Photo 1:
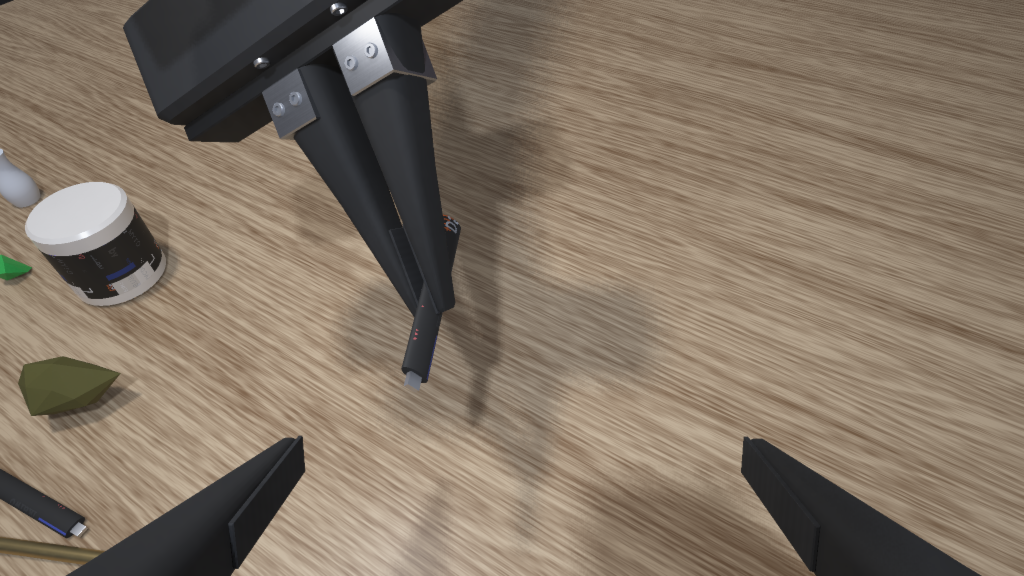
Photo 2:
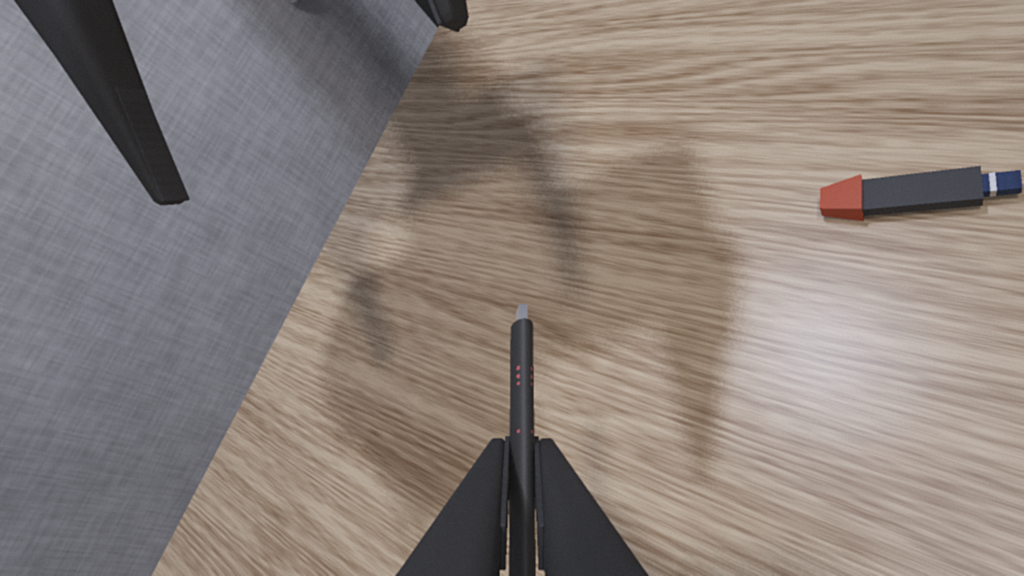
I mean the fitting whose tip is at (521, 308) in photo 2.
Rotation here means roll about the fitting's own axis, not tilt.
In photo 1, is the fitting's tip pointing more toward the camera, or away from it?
Toward
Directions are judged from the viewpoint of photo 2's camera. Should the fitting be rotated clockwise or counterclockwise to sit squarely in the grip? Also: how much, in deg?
Counterclockwise, 10°
